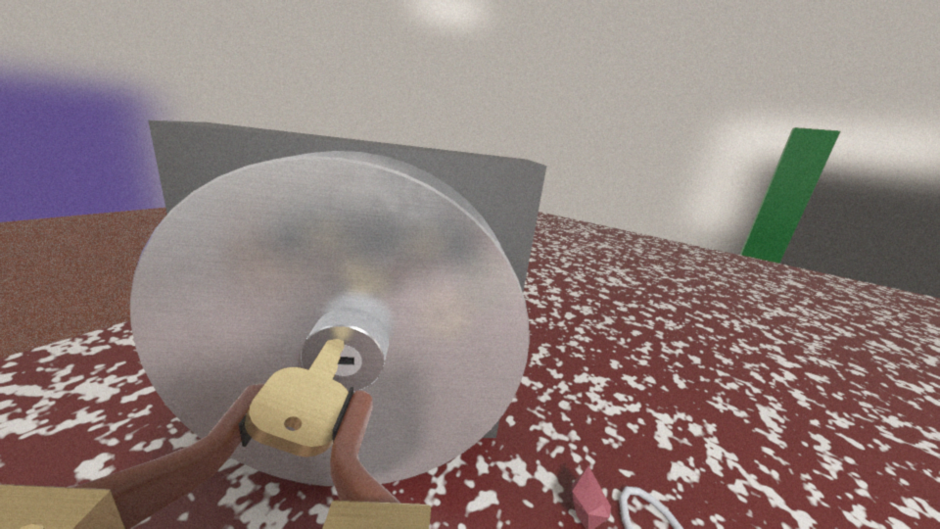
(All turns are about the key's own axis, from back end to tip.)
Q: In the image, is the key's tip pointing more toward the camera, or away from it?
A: Away
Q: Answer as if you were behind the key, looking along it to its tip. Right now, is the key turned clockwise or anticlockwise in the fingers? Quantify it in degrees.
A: Clockwise, 22 degrees
